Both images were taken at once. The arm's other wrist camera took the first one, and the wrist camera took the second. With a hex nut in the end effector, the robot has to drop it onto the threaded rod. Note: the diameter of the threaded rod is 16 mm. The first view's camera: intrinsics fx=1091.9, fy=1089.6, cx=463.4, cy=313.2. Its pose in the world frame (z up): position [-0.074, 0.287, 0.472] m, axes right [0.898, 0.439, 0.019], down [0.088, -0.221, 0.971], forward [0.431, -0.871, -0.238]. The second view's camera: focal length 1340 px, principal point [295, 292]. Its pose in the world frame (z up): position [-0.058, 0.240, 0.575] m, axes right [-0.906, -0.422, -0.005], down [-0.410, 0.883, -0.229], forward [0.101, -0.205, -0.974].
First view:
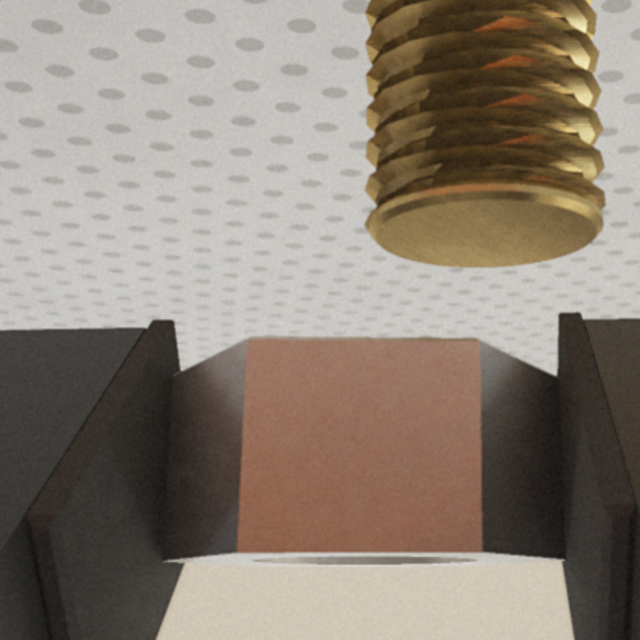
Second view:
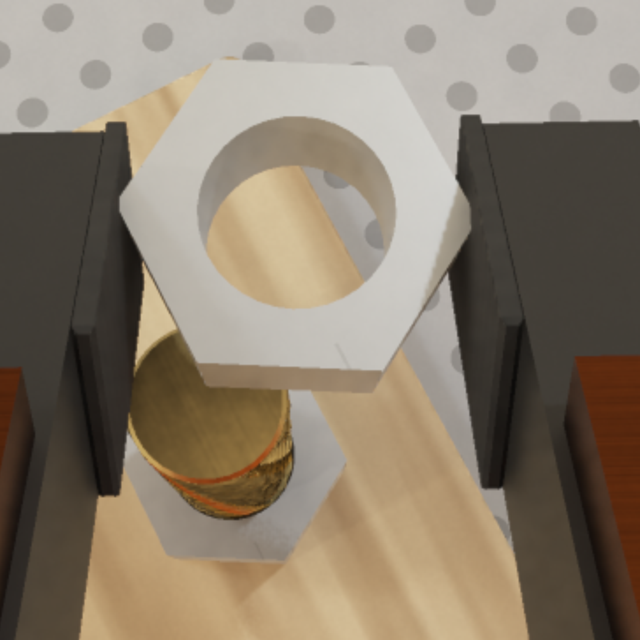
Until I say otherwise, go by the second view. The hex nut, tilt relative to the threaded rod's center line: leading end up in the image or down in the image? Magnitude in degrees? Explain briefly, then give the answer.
Leading end at [295, 251]
10 mm back along its center line: [296, 222]
If it were straight, that would be at [294, 220]
The difference has a component of 2.2 px down in the image
At about 11.44 px/mm, that's 2.2 / 11.44 = 0.2 mm
Its tail end leans asin(0.2 / 10) = 1° that way, so its leading end points up in the image
=> up, 1°

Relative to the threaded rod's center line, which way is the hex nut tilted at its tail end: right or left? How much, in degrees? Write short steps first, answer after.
Leading end at [295, 251]
10 mm back along its center line: [296, 222]
If it were straight, that would be at [294, 220]
The difference has a component of 1.7 px right
At about 11.87 px/mm, that's 1.7 / 11.87 = 0.1 mm
Its tail end leans asin(0.1 / 10) = 1° that way, so its leading end points left
=> right, 1°

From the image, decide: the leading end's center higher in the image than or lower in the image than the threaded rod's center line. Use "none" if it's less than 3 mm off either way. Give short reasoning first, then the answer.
Leading end at [295, 251], threaded rod at [205, 401]
Gap along the axis ≈ 6.7 mm
Pushed straight on, it lands at [295, 269]
Its miss has a component of 132.2 px up in the image
Scale that way ≈ 10.32 px/mm
Offset = 132.2 / 10.32 = 12.8 mm
=> higher

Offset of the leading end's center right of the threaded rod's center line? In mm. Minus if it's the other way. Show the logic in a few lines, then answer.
Leading end at [295, 251], threaded rod at [205, 401]
Gap along the axis ≈ 6.7 mm
Pushed straight on, it lands at [295, 269]
Its miss has a component of 88.9 px right
Scale that way ≈ 10.49 px/mm
Offset = 88.9 / 10.49 = 8.5 mm
=> 8.5

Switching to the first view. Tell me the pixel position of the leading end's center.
[369, 375]

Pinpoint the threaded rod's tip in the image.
[486, 237]

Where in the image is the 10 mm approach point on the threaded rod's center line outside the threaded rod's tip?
[490, 387]

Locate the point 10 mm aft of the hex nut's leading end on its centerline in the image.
[366, 510]

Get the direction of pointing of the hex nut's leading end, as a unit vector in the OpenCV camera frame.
[-0.01, -0.97, 0.26]

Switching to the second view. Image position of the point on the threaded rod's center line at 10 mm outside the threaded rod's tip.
[197, 384]

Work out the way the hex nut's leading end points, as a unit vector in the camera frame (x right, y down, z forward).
[-0.01, 0.21, 0.98]

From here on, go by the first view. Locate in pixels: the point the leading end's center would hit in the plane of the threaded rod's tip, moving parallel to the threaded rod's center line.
[369, 289]
